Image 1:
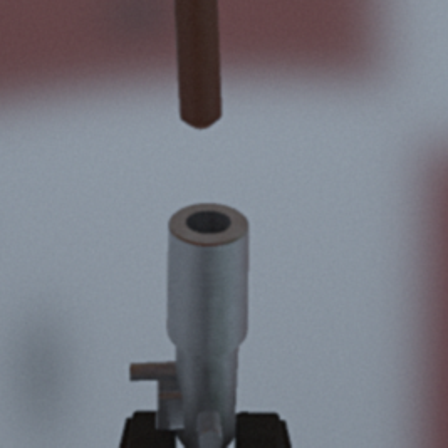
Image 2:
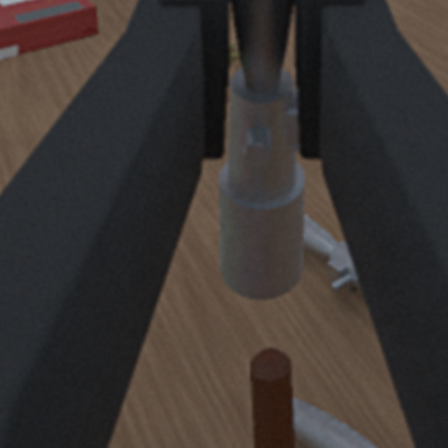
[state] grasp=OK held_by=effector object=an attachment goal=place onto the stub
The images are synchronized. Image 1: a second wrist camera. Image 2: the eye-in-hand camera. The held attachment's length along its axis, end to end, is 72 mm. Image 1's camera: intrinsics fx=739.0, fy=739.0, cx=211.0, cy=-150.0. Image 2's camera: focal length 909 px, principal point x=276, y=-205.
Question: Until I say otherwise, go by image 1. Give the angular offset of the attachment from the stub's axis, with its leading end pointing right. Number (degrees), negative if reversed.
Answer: 3

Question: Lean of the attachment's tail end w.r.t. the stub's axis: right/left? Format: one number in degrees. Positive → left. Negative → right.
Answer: 3

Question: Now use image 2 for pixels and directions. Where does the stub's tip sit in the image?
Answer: x=270, y=355

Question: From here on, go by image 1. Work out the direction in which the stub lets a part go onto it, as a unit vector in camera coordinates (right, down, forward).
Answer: [-0.04, -0.98, -0.20]

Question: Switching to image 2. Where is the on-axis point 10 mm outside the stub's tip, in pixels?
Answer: x=266, y=291

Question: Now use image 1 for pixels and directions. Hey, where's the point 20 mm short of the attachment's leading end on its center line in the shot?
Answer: x=206, y=361

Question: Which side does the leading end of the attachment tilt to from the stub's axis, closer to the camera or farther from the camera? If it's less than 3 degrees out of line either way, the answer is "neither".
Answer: Farther

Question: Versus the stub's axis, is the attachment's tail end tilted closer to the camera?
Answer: Yes

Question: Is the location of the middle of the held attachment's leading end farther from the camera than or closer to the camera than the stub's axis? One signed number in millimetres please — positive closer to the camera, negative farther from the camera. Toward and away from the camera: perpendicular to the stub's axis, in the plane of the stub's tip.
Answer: 1.4

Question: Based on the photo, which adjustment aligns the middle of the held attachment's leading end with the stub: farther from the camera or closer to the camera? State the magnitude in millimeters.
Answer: 1.4 mm farther

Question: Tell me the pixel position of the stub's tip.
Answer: x=201, y=123

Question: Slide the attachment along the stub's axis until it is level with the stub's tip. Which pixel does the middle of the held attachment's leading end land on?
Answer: x=204, y=128

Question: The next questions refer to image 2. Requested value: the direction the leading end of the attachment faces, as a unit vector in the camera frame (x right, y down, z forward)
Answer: [-0.01, 0.95, 0.31]

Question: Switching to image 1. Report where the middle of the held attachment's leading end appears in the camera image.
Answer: x=208, y=222

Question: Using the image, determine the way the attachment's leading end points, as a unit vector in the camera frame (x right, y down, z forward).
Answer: [0.01, -1.00, -0.02]

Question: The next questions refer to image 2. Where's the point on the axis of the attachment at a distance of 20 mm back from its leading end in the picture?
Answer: x=262, y=147

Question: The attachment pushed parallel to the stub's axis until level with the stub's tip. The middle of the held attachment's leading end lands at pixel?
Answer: x=266, y=363

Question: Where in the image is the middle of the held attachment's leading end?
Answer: x=261, y=267
